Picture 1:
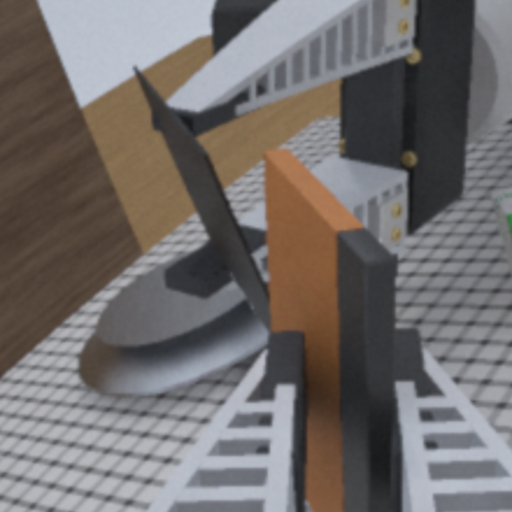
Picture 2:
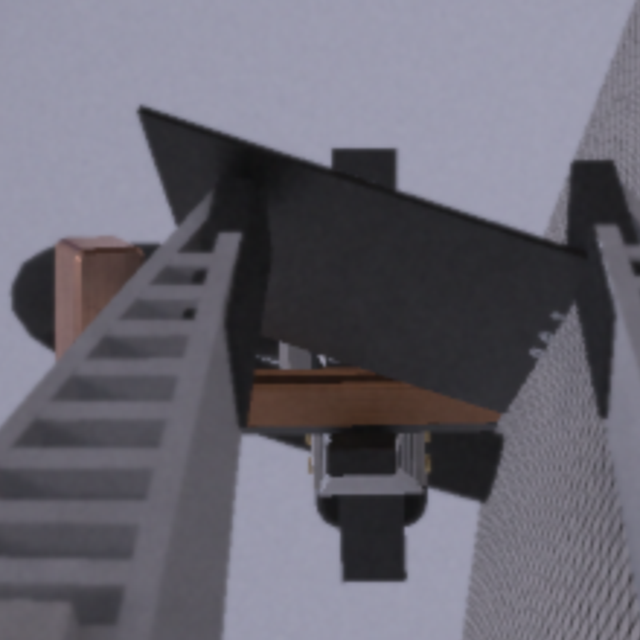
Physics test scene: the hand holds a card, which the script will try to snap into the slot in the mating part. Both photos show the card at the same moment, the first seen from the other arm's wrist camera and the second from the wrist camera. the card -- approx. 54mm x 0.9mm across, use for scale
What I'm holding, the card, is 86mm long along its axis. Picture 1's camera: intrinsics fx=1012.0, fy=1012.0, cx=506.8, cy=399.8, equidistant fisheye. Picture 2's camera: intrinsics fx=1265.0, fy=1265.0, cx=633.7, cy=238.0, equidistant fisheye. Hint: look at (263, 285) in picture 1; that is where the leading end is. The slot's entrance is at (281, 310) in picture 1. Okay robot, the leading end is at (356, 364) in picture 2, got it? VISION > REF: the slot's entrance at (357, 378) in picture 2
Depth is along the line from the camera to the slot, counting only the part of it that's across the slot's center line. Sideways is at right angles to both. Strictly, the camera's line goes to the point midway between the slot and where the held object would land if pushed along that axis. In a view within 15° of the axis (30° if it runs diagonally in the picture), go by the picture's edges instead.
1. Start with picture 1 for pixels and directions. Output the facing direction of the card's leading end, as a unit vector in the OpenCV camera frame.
[0.47, 0.46, -0.75]
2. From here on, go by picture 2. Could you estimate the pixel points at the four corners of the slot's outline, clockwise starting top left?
(212, 376), (502, 371), (502, 380), (212, 384)
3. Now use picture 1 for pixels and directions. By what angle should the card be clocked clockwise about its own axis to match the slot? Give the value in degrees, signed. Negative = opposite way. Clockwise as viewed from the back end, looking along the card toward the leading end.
-19
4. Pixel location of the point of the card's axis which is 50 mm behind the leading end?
(204, 202)
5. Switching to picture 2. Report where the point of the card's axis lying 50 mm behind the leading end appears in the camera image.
(360, 280)
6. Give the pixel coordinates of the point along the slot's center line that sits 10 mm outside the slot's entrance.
(355, 366)
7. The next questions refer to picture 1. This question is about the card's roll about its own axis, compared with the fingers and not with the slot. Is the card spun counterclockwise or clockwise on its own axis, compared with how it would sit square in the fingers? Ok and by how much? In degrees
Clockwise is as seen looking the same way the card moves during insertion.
Clockwise, 19°
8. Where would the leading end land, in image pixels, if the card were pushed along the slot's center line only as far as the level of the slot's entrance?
(281, 312)
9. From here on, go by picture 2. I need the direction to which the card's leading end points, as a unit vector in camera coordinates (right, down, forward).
[-0.22, 0.32, 0.92]
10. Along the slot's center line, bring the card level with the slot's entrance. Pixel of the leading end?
(358, 378)
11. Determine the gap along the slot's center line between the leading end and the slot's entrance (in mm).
11 mm
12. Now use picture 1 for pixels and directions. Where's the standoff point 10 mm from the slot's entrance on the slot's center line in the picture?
(265, 286)
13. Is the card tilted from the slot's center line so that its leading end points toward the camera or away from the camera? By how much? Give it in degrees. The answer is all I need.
Toward, 2°
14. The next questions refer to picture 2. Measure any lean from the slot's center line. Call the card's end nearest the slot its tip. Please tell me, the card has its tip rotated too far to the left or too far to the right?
Too far to the left.
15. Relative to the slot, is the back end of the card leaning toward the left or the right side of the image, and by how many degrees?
Toward the right side, 2 degrees
